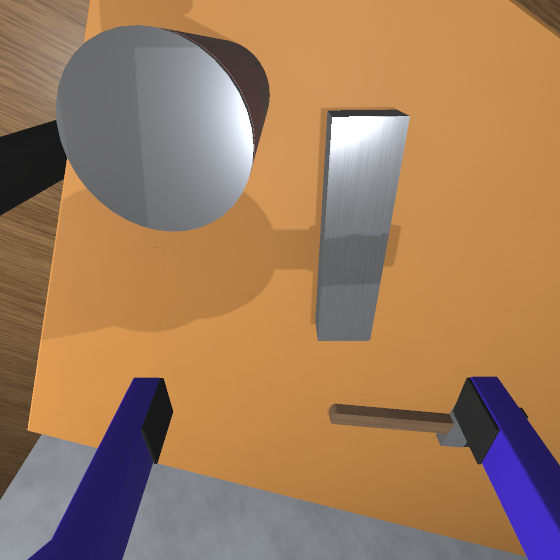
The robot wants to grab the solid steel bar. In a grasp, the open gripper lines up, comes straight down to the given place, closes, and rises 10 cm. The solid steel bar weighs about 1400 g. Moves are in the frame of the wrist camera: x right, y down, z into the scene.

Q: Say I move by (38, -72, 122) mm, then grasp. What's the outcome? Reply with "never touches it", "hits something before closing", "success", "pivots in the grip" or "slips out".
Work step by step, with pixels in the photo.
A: Open fingertips: (275, 240) and (425, 239)
Their height above the table: 8 mm
Way in: clear.
The fingers overlap it by 17 mm from their tips.
Width at the pads: 42 mm
Once gripped, the pads press on it head-on.
Weight: about 1400 g
Center of mass: (351, 241), 1 mm horizontally from the middle of where it's gripped
The pads can hold that.
Answer: success
